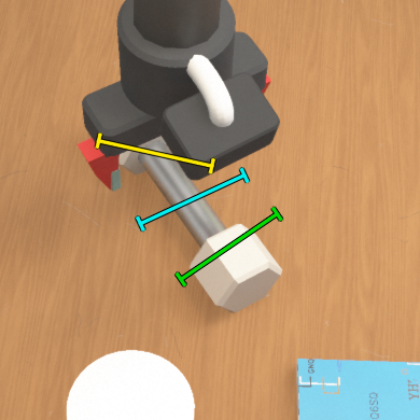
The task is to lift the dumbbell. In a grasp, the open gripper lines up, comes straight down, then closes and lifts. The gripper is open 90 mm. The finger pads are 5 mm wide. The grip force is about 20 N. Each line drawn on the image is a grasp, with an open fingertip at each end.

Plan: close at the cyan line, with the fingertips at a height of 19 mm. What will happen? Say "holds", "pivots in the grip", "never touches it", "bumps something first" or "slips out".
holds
